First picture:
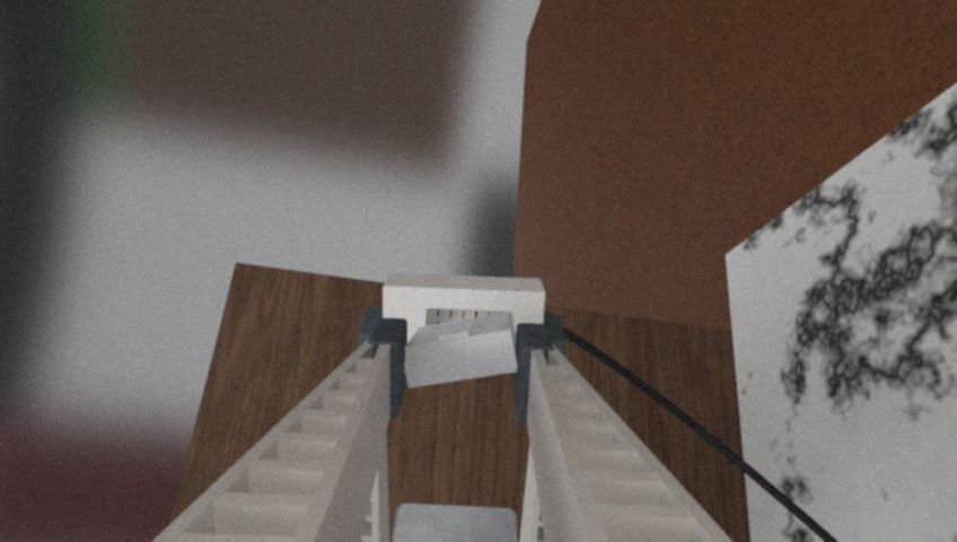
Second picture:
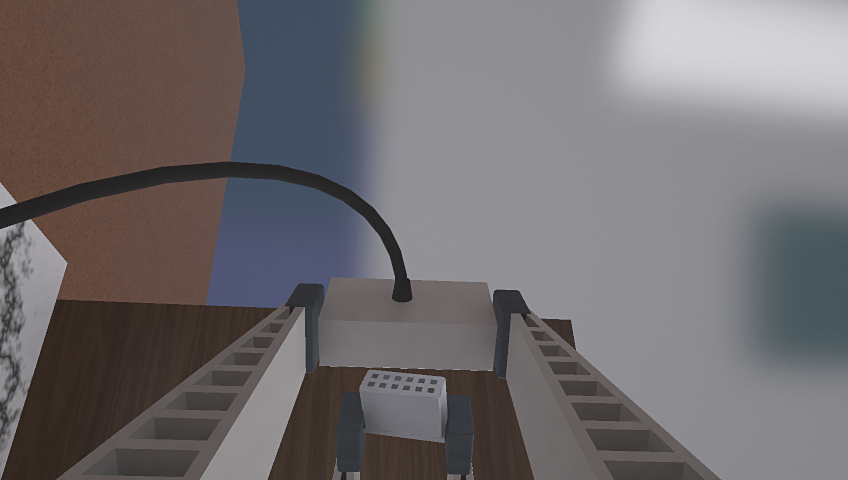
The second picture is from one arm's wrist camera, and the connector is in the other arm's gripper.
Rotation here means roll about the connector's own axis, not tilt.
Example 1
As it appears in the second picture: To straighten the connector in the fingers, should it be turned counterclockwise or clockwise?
counterclockwise

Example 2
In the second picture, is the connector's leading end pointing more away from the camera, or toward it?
toward

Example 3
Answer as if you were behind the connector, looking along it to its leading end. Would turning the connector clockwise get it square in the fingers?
yes

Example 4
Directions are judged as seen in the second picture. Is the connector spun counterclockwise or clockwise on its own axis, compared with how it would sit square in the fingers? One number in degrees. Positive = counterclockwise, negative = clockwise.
-14

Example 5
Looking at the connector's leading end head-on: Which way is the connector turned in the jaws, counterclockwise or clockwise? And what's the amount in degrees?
14° clockwise
